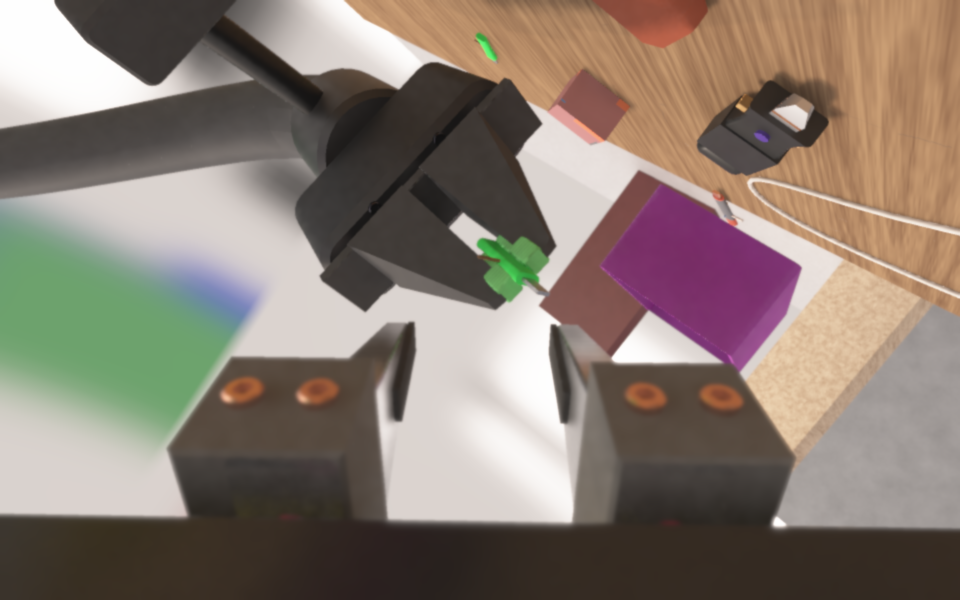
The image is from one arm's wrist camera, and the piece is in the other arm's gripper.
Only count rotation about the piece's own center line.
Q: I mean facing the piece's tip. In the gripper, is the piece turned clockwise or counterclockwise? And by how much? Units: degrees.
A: 26° counterclockwise
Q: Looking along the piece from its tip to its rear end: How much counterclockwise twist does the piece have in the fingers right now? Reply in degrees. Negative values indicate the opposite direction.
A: 26
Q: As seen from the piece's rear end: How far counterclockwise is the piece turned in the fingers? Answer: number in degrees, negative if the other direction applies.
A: -26
